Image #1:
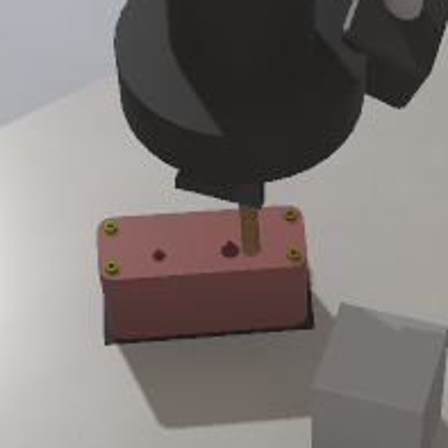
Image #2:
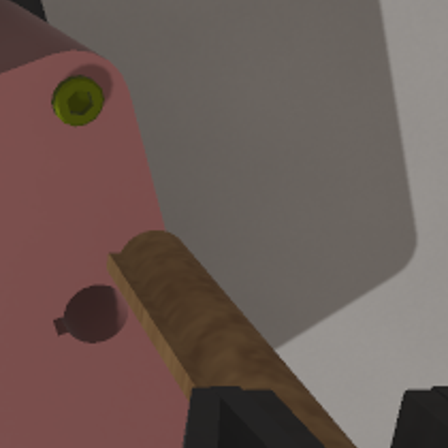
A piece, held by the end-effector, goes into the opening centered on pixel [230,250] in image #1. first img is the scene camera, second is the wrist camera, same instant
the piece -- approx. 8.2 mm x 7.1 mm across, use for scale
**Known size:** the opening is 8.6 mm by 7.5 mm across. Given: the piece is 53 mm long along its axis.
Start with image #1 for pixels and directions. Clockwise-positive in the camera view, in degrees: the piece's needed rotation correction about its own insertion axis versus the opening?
-21°
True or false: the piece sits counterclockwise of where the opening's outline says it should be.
False.
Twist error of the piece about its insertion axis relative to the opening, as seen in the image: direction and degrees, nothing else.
clockwise 21°
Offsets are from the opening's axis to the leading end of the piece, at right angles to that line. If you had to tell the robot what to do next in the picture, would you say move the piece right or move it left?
I'd say move it left.
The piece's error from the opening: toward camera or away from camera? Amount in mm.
Toward camera, 5.8 mm.
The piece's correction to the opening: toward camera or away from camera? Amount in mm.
Away from camera, 5.8 mm.
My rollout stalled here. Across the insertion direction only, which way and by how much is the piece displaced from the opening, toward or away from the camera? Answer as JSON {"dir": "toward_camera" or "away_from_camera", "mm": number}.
{"dir": "toward_camera", "mm": 5.8}
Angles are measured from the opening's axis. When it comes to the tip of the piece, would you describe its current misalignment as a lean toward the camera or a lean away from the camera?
Toward
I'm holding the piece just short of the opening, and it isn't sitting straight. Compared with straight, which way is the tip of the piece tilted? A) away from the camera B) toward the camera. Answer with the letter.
B
